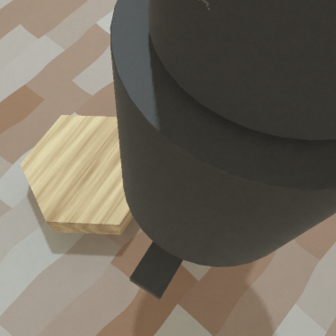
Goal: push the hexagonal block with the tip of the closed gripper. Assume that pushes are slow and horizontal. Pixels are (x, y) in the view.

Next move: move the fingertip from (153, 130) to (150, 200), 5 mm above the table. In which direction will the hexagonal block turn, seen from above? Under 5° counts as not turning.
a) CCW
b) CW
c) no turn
b
